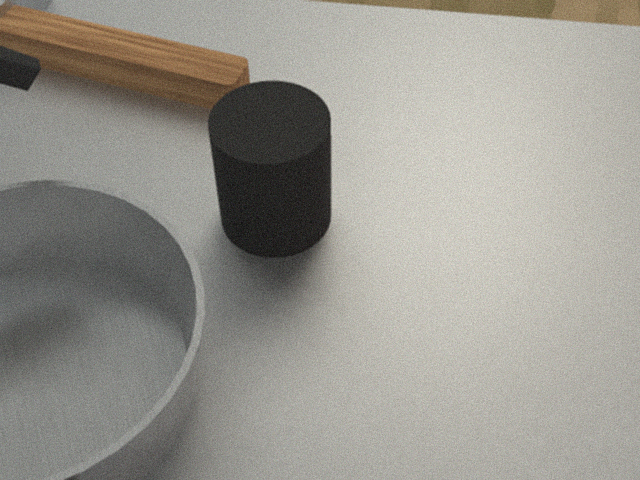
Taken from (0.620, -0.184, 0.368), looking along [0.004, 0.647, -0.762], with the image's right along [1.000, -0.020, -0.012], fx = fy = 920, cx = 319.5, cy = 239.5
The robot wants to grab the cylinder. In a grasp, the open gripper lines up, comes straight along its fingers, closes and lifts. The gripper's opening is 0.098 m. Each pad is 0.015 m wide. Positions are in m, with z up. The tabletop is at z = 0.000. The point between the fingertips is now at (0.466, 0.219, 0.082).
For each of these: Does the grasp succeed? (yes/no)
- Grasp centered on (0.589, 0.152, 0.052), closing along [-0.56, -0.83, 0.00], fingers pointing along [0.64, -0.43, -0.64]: yes
